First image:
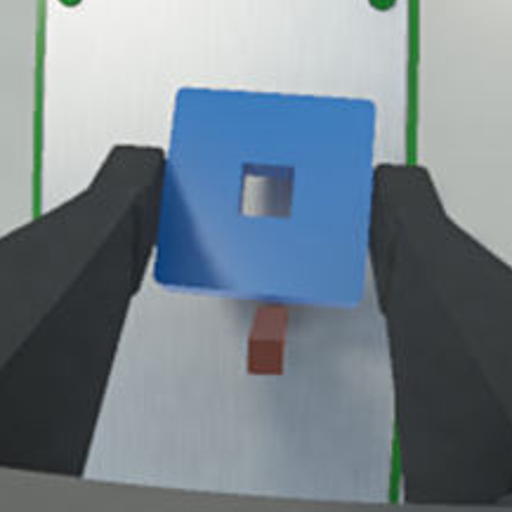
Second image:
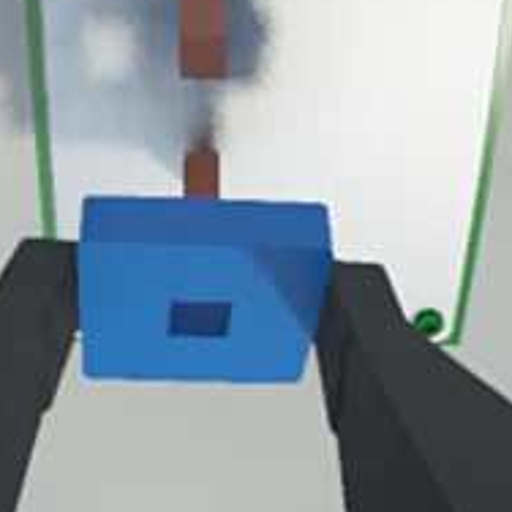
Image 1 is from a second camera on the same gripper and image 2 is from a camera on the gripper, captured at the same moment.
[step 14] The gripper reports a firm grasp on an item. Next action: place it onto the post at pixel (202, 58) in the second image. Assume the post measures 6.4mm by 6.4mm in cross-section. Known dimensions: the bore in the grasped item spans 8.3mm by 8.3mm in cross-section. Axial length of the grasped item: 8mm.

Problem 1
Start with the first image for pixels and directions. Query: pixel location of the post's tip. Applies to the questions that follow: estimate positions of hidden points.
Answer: [265, 357]
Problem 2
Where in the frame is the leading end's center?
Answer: [269, 202]
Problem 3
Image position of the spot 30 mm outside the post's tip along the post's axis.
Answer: [255, 405]
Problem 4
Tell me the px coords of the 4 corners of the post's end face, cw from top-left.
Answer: [247, 339], [283, 340], [282, 375], [246, 374]
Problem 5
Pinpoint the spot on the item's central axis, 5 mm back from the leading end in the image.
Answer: [267, 195]
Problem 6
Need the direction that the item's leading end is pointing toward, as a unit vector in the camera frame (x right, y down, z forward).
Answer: [0.10, 0.27, 0.96]
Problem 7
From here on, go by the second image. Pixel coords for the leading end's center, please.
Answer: [198, 272]
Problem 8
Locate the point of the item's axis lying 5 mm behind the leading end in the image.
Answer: [199, 301]
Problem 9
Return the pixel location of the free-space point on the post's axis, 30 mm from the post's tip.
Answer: [202, 170]
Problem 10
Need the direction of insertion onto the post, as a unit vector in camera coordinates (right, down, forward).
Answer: [0.05, -0.57, 0.82]
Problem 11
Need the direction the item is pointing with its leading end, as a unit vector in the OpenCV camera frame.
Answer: [0.02, -0.79, 0.62]
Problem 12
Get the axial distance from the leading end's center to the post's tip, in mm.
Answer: 9.7 mm
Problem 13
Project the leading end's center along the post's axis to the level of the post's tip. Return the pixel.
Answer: [199, 233]
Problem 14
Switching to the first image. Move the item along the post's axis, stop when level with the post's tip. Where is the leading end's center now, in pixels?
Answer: [271, 198]
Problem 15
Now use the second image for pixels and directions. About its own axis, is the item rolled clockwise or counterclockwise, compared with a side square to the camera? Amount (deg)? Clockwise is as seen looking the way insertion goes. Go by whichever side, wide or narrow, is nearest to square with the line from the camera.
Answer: Clockwise, 4°
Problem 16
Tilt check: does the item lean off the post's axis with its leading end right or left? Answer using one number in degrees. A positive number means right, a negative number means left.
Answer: -1
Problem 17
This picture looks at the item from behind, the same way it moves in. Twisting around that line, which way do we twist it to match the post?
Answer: Counterclockwise.
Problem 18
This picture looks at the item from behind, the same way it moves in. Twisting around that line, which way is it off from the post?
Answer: Clockwise.
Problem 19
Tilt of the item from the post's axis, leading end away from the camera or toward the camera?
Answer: Toward
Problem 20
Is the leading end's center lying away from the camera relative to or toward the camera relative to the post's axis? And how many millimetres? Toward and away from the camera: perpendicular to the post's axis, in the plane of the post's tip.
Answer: Away, 28.1 mm
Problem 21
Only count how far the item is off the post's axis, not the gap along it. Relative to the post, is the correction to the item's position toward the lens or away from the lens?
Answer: Toward the lens
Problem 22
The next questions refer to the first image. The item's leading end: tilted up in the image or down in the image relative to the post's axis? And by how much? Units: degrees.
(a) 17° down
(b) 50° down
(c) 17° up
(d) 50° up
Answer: a
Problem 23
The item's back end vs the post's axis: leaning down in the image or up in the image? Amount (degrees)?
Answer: Up, 17°
